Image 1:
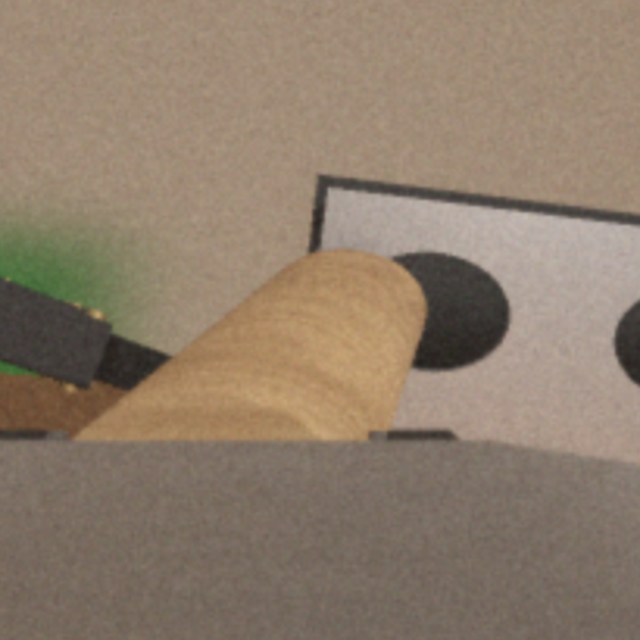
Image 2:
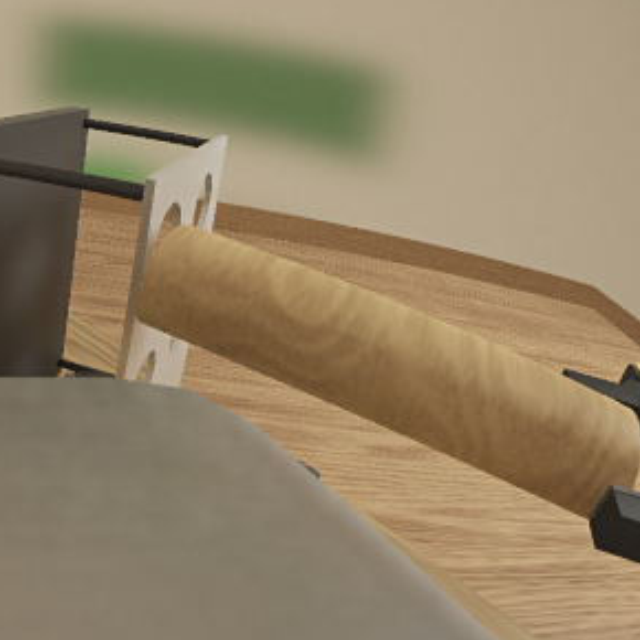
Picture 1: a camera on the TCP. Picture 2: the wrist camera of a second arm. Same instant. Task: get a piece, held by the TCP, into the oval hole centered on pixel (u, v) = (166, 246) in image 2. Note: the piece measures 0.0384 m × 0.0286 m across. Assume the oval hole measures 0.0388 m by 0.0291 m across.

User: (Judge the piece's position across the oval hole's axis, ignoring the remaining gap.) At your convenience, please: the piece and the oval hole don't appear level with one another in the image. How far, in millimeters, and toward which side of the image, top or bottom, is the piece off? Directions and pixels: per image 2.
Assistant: Toward the bottom, 8 mm
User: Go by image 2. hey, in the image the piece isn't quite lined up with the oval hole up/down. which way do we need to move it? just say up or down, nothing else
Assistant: up
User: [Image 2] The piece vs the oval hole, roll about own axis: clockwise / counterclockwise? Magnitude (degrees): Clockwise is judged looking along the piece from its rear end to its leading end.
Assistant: counterclockwise, 7 degrees
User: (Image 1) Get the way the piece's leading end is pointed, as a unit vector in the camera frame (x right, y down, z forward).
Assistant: [0.16, -0.19, 0.97]
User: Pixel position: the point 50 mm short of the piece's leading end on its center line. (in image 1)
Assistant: [312, 353]
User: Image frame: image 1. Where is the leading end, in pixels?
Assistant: [344, 309]
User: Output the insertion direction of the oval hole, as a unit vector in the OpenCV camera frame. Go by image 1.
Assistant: [0.00, -0.15, 0.99]
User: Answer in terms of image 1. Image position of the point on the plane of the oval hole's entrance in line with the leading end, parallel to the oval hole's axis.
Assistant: [343, 306]
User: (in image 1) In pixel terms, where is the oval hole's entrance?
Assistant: [430, 312]
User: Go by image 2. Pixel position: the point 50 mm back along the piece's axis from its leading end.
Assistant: [330, 337]
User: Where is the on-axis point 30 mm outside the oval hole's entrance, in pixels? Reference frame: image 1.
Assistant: [445, 331]
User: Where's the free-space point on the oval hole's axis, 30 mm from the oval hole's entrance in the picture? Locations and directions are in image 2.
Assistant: [257, 269]
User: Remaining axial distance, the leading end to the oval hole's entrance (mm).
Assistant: 5 mm
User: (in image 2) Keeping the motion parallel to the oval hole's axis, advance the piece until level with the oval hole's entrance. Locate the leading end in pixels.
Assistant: [148, 268]
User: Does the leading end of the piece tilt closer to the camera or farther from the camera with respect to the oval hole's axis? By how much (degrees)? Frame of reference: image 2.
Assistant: farther, 8 degrees
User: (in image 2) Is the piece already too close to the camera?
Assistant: Yes
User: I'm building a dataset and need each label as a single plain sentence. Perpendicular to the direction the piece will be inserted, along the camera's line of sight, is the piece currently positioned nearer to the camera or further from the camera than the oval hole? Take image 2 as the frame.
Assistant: It is positioned nearer to the camera.
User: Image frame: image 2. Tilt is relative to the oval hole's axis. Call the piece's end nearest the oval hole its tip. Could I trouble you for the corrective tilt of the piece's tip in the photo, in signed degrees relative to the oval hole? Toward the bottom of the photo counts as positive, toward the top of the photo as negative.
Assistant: +6°
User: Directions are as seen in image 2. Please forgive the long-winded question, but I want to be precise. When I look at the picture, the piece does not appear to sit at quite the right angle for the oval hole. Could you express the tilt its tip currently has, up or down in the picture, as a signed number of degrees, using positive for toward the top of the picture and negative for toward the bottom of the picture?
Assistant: +6°
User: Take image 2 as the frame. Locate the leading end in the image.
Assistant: [166, 273]
